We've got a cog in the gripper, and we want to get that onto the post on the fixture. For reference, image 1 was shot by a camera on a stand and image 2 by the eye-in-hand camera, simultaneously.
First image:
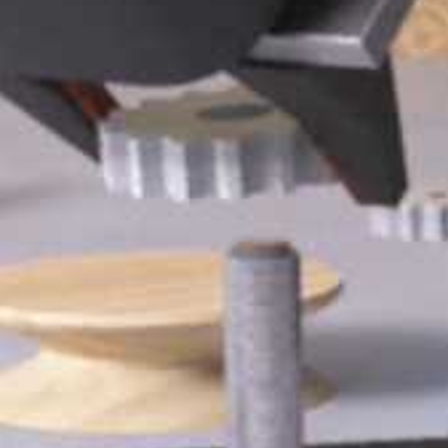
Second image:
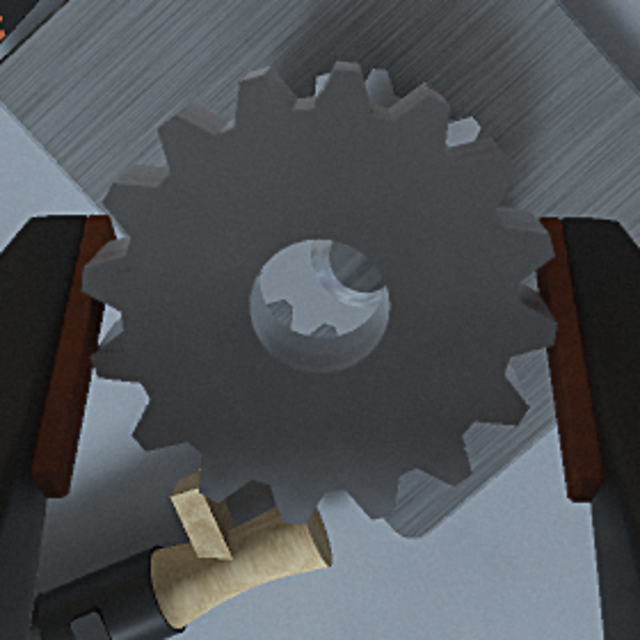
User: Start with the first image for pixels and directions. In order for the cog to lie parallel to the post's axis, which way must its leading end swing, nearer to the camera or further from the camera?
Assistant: Nearer

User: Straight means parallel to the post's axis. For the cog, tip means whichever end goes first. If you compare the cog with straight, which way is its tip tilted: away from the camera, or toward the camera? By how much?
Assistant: Away from the camera, 5 degrees

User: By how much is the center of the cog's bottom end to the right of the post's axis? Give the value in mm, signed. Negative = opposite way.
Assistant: -3

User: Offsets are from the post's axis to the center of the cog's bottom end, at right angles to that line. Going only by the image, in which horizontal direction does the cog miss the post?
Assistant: Leftward

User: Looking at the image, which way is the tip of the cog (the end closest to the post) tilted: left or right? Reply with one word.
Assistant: right

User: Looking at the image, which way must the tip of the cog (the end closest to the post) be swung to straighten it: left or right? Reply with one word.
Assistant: left

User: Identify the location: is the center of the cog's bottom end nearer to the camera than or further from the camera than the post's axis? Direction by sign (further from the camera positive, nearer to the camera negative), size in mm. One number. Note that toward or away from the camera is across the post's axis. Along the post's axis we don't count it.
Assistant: 3

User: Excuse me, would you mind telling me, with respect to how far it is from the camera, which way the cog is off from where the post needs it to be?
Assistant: Too far from the camera
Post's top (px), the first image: (261, 240)
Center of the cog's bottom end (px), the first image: (239, 168)
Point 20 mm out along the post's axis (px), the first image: (259, 106)
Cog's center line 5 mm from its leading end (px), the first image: (236, 135)
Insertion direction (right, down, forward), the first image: [0.01, 0.99, 0.13]
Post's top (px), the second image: (365, 257)
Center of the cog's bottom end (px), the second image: (322, 277)
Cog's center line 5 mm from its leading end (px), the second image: (320, 294)
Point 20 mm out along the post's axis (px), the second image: (365, 299)
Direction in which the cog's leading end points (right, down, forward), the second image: [0.01, -0.18, 0.98]
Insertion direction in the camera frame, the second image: [0.02, -0.08, 1.00]
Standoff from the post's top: 10 mm
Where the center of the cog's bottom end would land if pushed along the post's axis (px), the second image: (326, 257)
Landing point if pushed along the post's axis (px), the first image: (240, 238)

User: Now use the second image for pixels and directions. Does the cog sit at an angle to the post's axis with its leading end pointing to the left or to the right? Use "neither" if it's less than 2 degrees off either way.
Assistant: neither

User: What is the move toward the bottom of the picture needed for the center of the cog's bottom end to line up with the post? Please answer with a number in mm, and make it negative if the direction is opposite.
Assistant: 0
